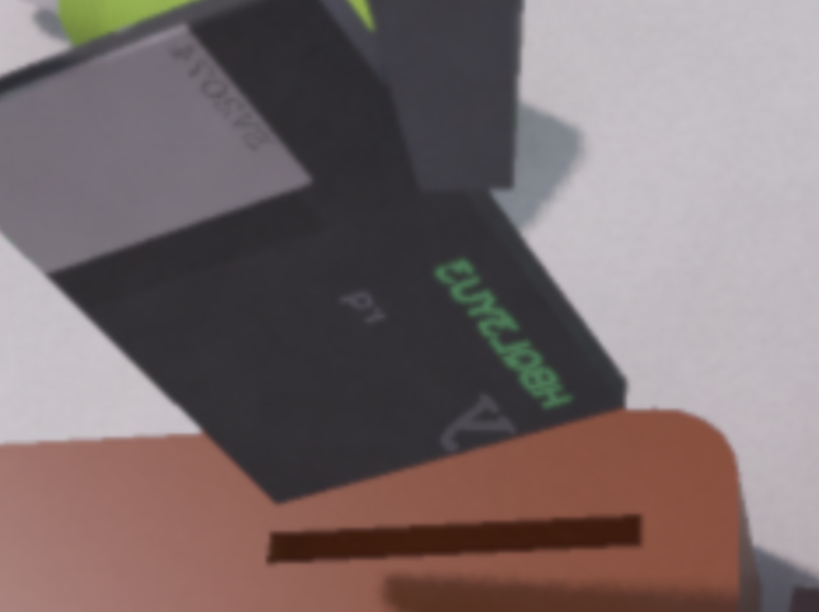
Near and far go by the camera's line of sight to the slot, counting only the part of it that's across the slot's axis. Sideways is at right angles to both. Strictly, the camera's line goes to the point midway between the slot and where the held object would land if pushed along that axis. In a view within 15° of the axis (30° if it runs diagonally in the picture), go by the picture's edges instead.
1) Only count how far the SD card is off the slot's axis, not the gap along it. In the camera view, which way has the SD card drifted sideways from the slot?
To the right
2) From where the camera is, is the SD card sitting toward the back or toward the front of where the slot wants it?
front
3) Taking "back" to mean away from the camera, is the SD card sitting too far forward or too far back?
too far forward
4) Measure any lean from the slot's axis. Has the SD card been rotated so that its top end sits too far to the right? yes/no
no
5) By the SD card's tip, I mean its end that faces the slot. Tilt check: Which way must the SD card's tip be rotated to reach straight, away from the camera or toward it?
The tip must be rotated 12° away from the camera.
